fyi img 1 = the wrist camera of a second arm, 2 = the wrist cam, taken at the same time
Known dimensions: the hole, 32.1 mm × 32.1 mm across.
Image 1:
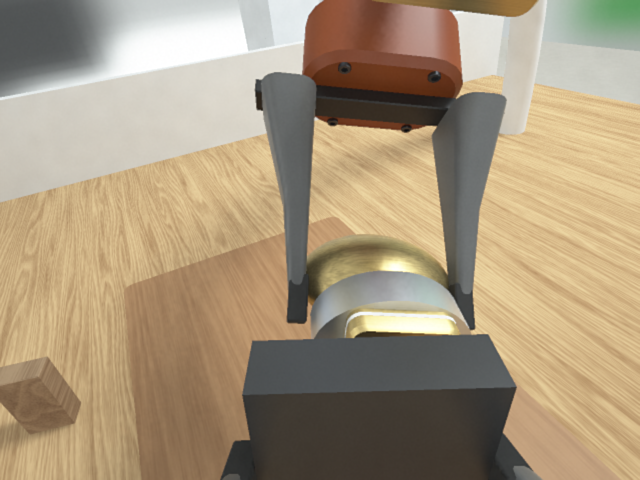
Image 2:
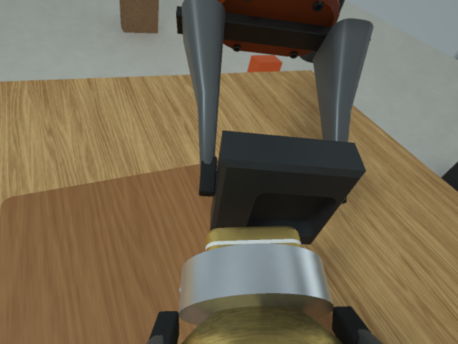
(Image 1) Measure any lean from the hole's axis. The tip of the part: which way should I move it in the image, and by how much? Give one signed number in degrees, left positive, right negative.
2°
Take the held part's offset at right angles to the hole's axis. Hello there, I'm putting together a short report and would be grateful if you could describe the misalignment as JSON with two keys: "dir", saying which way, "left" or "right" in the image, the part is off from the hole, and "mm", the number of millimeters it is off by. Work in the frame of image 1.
{"dir": "right", "mm": 17.0}
